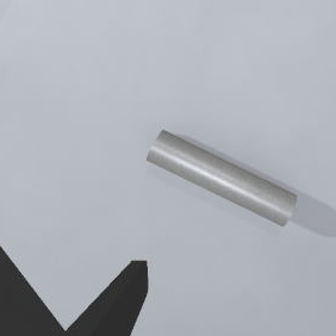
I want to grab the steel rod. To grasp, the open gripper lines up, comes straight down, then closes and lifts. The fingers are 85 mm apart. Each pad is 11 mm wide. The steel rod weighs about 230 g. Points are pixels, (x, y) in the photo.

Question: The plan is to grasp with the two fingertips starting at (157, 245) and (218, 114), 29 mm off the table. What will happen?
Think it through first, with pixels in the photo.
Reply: Way in: clear.
Between the pads: nothing. They close 8 mm short of it.
Answer: The fingers miss it, and close on air.
